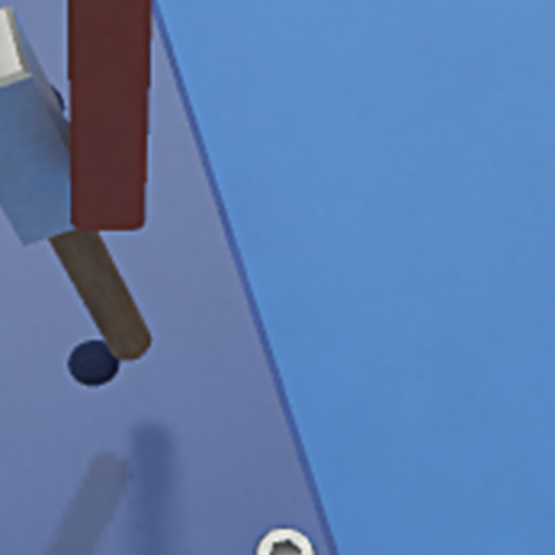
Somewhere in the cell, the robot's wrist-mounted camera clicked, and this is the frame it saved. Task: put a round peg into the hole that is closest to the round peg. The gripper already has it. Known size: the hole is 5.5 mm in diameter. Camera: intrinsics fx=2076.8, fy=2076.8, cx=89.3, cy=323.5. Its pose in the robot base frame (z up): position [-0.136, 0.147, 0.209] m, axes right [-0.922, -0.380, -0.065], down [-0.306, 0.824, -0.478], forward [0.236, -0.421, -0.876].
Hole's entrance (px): (94, 363)
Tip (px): (130, 341)
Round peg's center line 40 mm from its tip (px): (16, 129)
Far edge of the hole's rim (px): (91, 340)
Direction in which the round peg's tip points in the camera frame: [0.25, 0.45, 0.86]
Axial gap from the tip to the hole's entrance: 9.7 mm
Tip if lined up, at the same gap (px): (87, 318)
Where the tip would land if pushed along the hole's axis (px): (134, 385)
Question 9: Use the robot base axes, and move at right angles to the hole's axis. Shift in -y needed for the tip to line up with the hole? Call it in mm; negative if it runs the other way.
0.9
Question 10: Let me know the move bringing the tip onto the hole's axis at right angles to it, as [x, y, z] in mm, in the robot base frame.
[4.9, -0.9, 0.0]
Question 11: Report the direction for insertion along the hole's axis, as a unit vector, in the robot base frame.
[0.00, 0.00, -1.00]
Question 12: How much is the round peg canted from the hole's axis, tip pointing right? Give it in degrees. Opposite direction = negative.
10.9
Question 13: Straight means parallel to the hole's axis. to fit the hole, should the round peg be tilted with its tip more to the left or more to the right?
left
